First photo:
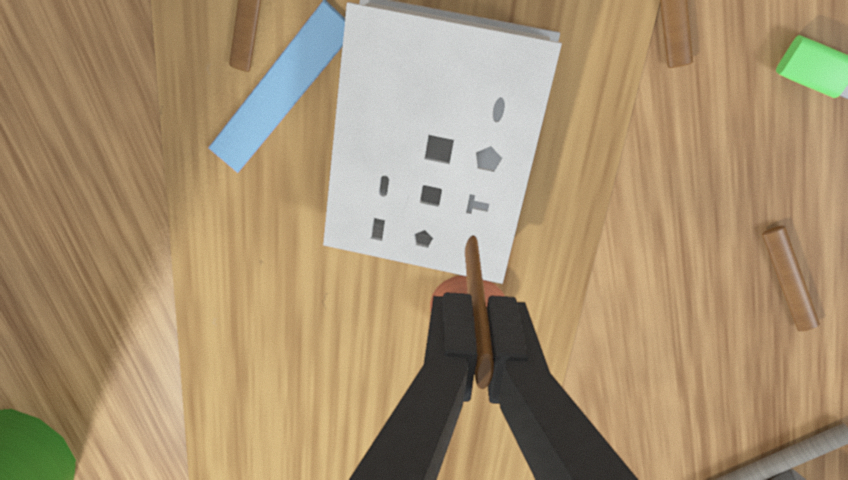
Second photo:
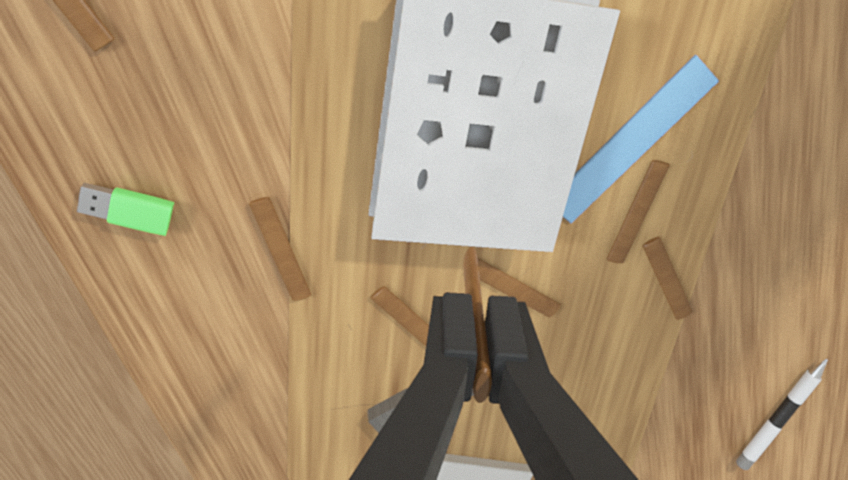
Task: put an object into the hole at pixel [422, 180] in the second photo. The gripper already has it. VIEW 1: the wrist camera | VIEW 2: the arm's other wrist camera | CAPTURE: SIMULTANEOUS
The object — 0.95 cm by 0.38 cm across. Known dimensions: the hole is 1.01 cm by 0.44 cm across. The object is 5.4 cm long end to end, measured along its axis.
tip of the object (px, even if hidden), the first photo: [471, 249]
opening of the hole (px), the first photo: [498, 110]
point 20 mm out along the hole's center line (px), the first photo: [495, 125]
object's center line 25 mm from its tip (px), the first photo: [476, 298]
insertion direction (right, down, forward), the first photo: [0.15, -0.45, 0.88]
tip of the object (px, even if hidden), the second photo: [469, 260]
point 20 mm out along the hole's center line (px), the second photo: [429, 202]
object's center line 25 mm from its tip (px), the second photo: [474, 311]
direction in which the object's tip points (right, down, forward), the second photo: [0.01, -0.47, 0.88]
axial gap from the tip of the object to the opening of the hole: 87.9 mm
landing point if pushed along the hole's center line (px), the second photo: [427, 146]
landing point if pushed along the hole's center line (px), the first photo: [492, 146]
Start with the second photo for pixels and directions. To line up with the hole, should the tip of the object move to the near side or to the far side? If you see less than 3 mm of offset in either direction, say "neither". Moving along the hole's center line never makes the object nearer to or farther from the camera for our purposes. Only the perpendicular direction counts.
far side
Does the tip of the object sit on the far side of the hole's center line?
no
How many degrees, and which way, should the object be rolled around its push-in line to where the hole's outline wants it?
5° clockwise.
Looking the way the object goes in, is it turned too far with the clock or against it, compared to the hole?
Against it
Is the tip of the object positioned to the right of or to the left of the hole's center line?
right
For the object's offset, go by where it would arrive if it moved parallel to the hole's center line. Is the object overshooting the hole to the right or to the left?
right
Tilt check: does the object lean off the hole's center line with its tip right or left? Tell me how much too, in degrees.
7° right
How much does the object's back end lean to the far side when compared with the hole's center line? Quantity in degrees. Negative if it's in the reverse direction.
-4
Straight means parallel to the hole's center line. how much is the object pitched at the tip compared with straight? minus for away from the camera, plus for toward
-4°
